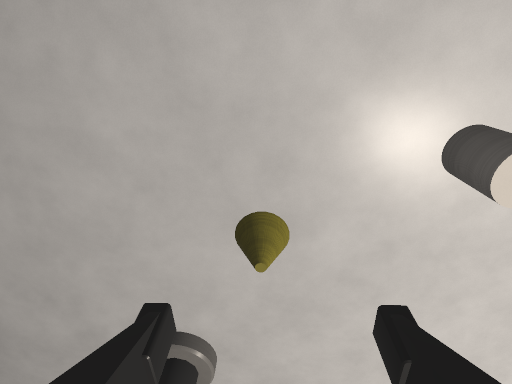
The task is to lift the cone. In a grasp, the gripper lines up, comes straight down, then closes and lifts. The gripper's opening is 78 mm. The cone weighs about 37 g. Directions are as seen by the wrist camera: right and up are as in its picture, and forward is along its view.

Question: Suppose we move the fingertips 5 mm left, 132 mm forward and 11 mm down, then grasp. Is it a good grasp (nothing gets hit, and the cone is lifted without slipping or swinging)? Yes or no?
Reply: Yes

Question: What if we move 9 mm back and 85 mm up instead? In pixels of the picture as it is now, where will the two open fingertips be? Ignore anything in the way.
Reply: (167, 96) and (385, 89)

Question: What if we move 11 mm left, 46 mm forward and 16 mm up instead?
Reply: (178, 251) and (318, 251)
